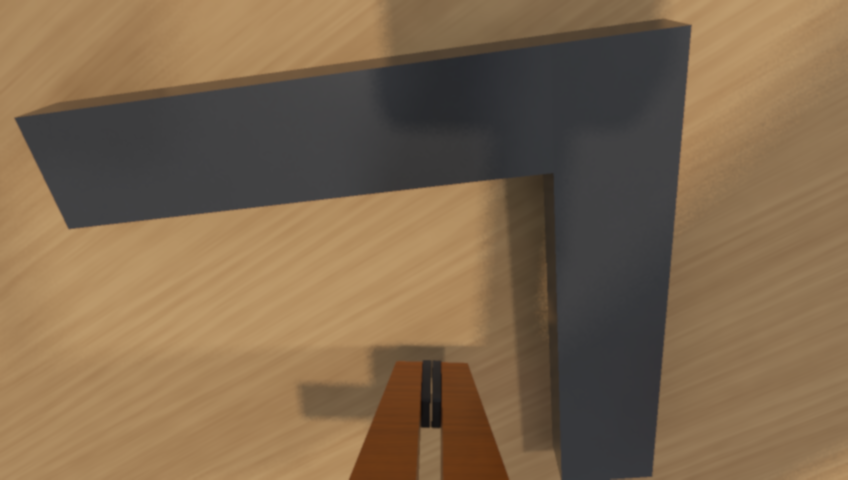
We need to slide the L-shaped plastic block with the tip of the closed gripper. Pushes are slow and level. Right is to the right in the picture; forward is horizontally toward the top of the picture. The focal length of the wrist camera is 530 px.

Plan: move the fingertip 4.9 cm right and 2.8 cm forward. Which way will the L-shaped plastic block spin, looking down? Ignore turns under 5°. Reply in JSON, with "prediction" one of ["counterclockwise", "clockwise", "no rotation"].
{"prediction": "counterclockwise"}
